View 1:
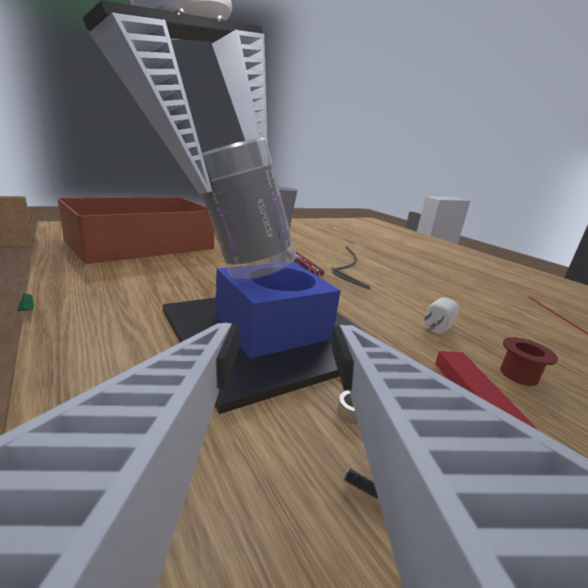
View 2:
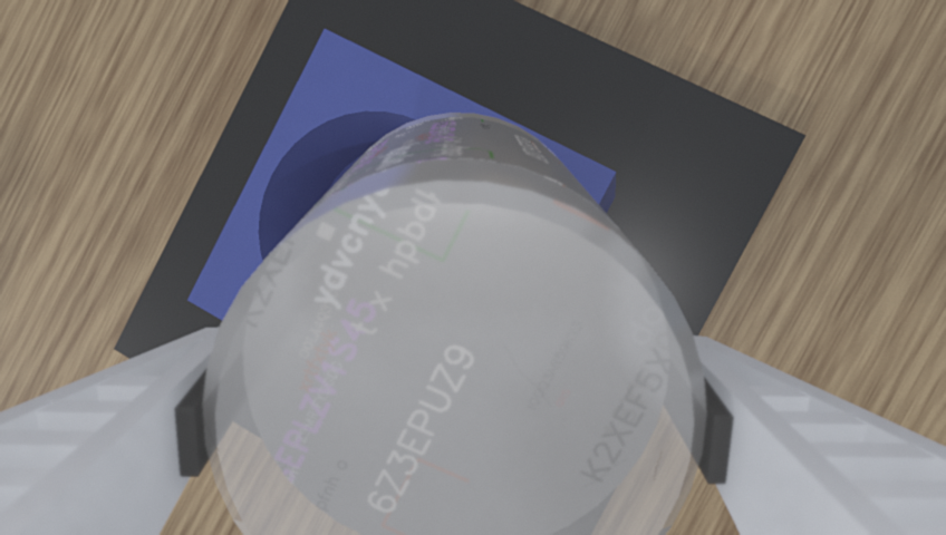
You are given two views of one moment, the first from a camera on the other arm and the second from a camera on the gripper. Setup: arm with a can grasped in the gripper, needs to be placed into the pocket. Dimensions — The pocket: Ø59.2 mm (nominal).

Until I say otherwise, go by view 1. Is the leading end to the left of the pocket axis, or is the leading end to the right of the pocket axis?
left
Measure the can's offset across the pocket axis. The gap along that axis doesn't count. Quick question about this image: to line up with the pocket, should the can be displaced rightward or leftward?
It should be displaced rightward.
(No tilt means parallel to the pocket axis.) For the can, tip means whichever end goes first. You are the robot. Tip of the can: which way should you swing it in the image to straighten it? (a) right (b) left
b
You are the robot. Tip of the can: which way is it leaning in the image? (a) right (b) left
a
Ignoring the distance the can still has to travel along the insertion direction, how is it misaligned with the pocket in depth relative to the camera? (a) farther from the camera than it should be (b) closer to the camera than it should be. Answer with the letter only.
b
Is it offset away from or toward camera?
Toward
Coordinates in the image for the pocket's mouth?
(283, 278)
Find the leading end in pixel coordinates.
(263, 266)
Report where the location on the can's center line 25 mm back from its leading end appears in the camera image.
(254, 237)
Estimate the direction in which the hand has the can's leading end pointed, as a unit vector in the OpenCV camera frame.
[0.25, 0.89, 0.38]
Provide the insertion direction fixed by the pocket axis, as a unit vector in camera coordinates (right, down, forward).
[-0.11, 0.91, 0.39]
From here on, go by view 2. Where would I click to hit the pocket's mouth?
(368, 227)
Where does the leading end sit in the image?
(459, 239)
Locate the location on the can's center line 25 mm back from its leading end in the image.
(459, 269)
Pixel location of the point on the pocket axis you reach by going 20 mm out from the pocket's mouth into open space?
(341, 219)
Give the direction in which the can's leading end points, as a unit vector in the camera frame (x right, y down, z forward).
[-0.02, -0.26, 0.96]
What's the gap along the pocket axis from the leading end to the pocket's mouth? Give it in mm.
16 mm
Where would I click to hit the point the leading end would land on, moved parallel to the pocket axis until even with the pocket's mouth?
(472, 244)
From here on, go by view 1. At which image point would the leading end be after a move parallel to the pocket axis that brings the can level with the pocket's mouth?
(262, 284)
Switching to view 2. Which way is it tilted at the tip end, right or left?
left
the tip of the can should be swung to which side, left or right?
right
